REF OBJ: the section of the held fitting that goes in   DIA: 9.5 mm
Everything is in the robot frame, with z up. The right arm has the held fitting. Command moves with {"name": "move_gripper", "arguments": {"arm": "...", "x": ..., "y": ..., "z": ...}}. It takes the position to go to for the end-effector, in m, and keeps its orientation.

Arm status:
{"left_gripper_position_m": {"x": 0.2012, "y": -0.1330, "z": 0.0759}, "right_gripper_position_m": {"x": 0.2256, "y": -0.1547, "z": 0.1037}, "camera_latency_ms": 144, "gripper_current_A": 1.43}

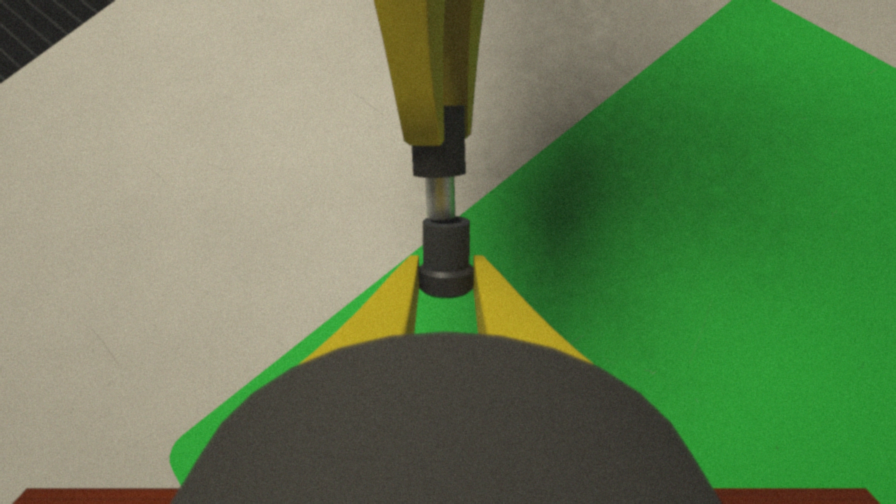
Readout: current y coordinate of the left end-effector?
-0.1330 m
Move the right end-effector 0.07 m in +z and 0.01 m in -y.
{"name": "move_gripper", "arguments": {"arm": "right", "x": 0.2256, "y": -0.1647, "z": 0.1737}}
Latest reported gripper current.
1.43 A
